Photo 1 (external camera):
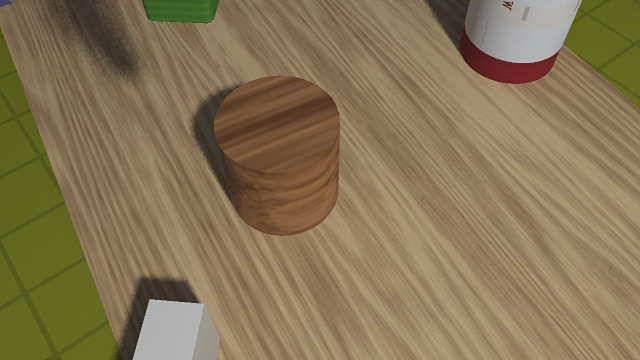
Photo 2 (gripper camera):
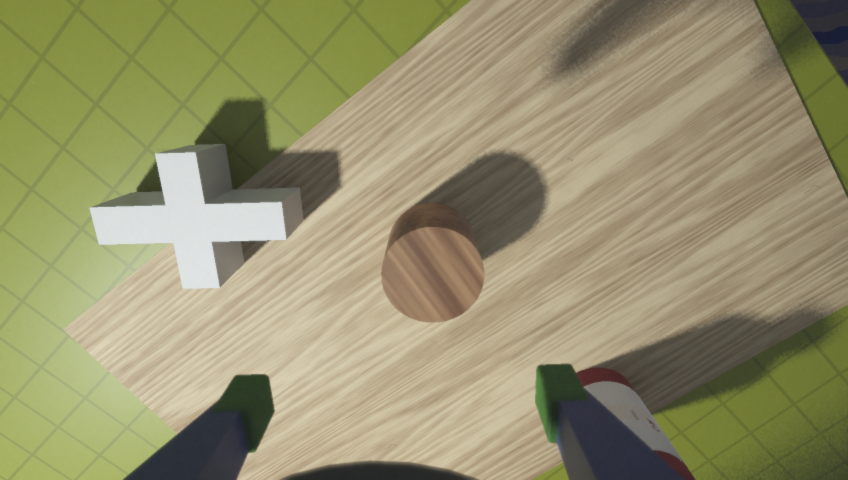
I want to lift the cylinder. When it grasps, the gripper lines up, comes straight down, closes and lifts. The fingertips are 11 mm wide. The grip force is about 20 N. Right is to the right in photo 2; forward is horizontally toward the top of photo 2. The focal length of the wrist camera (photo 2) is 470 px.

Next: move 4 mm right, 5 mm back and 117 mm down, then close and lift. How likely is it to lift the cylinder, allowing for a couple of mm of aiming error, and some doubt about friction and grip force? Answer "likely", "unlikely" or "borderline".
likely

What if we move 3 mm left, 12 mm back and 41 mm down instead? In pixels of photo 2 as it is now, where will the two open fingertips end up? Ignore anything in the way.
(303, 352) and (501, 345)

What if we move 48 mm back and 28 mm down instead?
(308, 455) and (509, 449)
